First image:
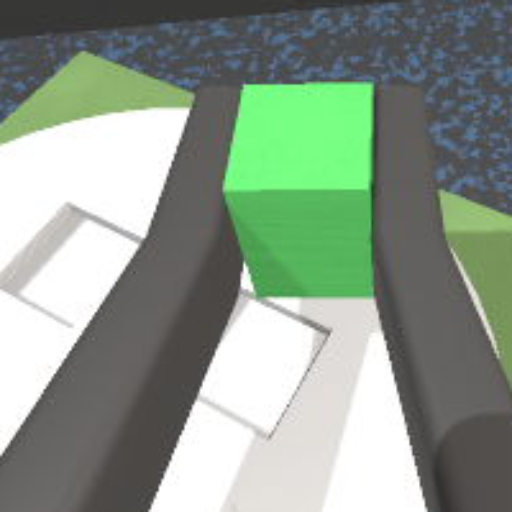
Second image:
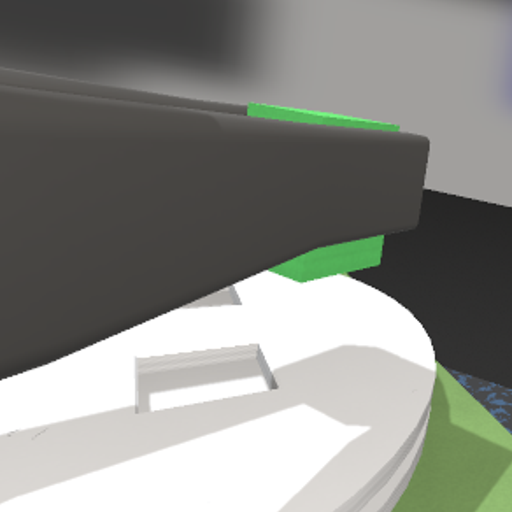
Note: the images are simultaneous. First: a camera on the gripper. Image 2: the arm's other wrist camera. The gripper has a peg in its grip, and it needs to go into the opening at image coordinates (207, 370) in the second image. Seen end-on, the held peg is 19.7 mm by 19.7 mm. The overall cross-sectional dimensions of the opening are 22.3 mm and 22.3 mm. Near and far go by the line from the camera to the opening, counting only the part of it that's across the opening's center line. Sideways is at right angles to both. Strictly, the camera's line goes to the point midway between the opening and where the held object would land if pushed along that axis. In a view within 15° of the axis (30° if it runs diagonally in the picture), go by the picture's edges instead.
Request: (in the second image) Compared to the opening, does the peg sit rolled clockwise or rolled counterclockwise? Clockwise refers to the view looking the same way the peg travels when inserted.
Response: Counterclockwise

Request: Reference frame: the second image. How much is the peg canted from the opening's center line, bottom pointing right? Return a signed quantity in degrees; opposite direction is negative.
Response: 0.1

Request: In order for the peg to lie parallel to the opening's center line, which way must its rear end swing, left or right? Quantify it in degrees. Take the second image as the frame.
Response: Right, 0.1°

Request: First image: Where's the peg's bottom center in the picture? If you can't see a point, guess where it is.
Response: (320, 245)

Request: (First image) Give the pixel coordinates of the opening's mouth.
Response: (250, 354)

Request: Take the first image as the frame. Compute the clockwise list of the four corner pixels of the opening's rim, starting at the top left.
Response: (235, 282), (330, 328), (268, 436), (167, 381)

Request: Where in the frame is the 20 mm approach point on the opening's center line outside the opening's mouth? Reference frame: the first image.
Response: (232, 304)

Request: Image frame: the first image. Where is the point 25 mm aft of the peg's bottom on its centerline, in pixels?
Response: (305, 155)

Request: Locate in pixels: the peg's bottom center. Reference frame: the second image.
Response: (308, 260)

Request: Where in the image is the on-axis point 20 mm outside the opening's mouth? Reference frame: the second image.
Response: (219, 276)

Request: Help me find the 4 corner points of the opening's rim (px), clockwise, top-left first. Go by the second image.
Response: (137, 355), (258, 340), (279, 386), (139, 411)

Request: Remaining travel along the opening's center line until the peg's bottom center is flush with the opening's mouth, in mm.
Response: 26 mm

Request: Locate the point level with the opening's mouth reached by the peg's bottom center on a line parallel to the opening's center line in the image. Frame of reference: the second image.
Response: (291, 382)

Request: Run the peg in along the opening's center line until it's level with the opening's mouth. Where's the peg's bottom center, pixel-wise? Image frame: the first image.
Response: (331, 315)
